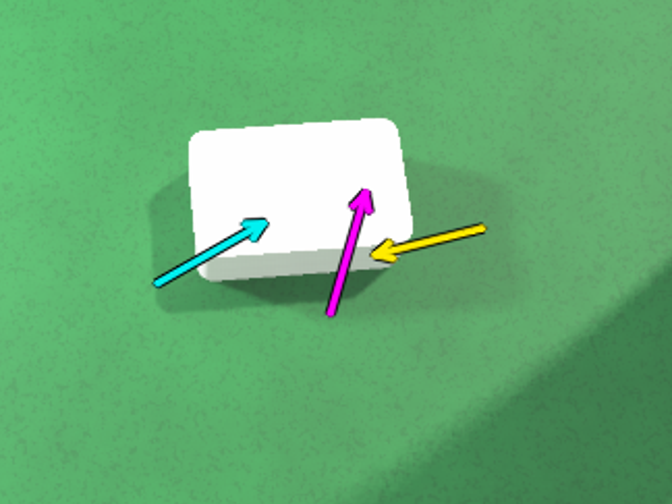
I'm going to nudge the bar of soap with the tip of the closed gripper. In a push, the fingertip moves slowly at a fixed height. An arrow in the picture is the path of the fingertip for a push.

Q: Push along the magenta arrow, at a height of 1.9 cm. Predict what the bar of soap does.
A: It slides, and turns counterclockwise by about 35° (seen from above).
